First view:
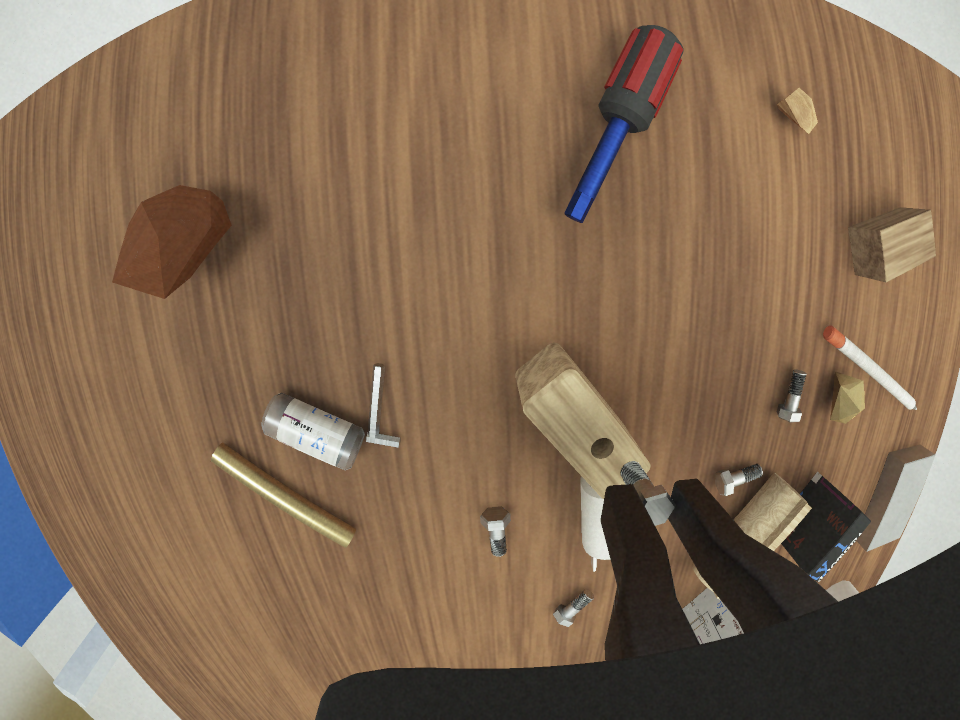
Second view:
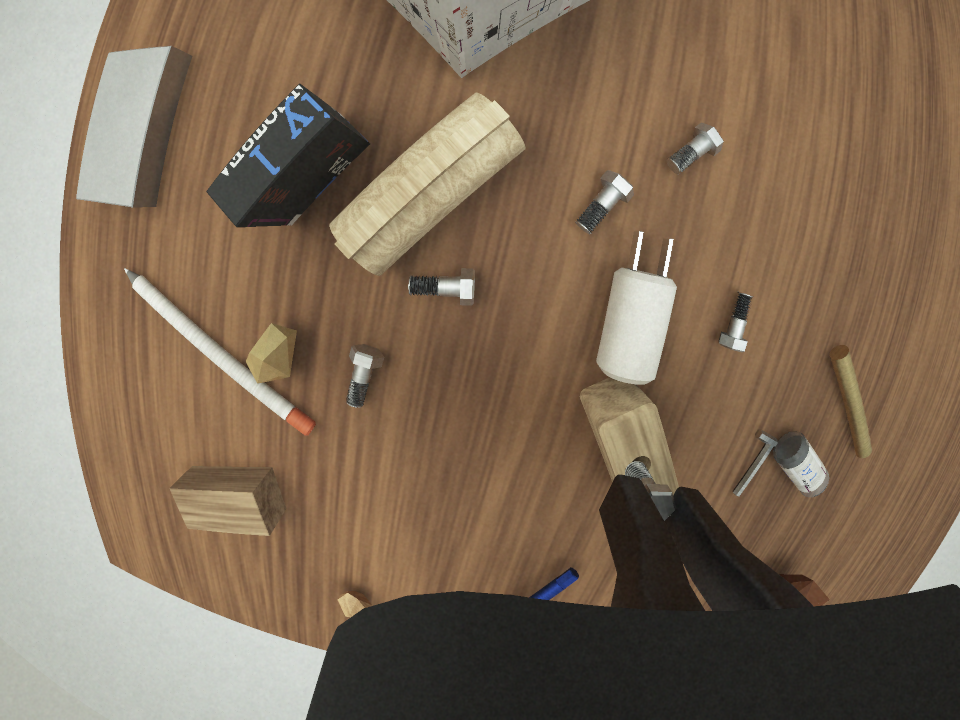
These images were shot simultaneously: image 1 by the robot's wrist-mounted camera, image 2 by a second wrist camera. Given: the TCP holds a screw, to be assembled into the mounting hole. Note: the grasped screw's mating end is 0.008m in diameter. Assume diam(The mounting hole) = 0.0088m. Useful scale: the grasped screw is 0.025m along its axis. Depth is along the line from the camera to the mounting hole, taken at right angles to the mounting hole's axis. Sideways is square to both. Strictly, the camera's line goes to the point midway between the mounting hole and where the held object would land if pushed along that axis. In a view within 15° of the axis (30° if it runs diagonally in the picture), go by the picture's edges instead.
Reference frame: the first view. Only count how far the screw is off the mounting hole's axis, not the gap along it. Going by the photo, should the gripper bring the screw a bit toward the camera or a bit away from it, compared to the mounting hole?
A bit toward the camera, 7 mm.

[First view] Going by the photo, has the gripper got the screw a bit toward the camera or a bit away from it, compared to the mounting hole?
A bit away from the camera, 7 mm.

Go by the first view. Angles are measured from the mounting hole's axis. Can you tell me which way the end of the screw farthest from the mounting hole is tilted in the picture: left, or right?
Right

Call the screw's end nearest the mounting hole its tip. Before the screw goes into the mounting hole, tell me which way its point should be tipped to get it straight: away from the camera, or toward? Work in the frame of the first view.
Away

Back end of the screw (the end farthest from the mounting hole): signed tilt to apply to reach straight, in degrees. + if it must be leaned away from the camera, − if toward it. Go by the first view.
-2°

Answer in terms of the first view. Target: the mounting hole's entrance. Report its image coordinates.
[602, 448]

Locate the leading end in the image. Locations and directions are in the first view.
[630, 470]

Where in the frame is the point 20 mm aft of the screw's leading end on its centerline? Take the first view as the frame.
[650, 503]

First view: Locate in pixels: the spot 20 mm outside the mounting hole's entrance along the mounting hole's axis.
[617, 477]

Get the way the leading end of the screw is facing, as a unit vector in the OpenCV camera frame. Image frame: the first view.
[-0.04, -0.32, 0.95]

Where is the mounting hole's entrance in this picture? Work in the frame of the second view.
[640, 466]

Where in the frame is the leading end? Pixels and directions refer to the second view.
[634, 470]

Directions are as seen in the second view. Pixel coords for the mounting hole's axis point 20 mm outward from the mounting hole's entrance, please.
[658, 495]

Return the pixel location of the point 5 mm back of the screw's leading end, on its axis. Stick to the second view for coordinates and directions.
[638, 477]

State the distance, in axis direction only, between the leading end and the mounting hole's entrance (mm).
11 mm

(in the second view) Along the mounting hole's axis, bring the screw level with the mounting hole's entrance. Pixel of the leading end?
[626, 455]

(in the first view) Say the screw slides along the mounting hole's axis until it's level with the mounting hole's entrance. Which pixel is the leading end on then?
[621, 454]
